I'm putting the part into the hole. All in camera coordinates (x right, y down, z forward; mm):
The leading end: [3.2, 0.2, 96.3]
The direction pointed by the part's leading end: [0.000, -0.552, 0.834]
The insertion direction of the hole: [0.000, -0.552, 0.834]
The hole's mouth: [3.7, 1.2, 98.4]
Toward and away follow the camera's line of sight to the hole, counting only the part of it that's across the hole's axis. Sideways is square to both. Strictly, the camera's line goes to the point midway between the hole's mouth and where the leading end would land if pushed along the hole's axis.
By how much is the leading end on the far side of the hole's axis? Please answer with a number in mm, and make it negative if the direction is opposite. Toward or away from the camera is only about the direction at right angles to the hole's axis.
-2
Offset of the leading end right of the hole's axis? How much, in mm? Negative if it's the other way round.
0
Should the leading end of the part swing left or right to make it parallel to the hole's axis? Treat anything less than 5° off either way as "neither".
neither
